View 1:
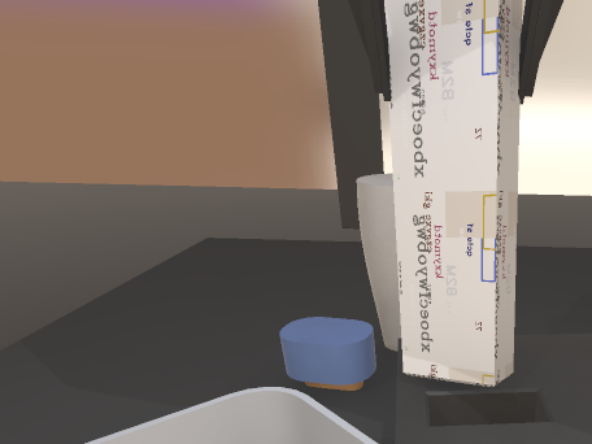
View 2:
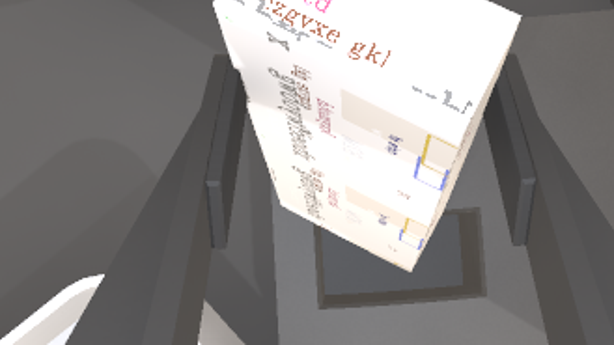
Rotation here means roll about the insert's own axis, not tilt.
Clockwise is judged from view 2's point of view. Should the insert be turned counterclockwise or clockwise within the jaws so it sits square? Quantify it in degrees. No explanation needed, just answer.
Counterclockwise, 29°
